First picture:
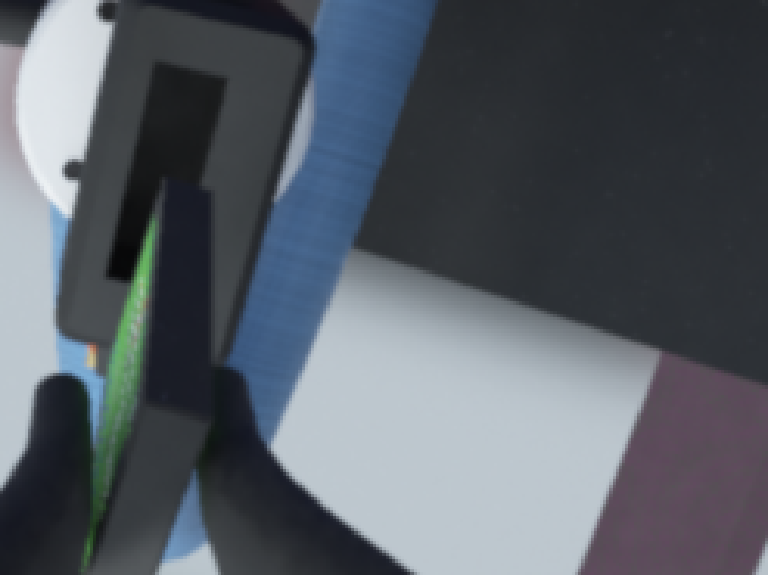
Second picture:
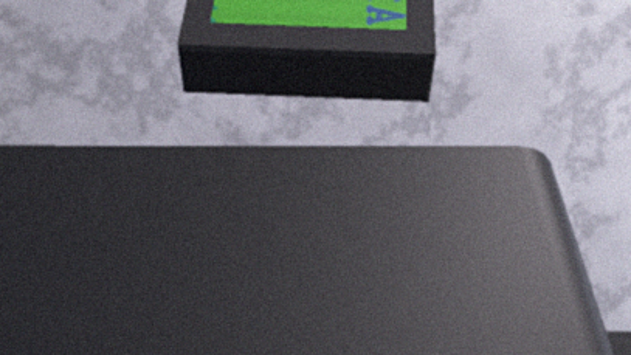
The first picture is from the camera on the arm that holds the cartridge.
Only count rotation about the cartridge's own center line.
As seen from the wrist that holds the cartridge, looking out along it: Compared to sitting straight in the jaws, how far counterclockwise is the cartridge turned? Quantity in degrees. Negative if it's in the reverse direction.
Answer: -18

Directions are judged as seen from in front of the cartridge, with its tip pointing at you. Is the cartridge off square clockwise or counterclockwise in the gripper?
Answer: counterclockwise
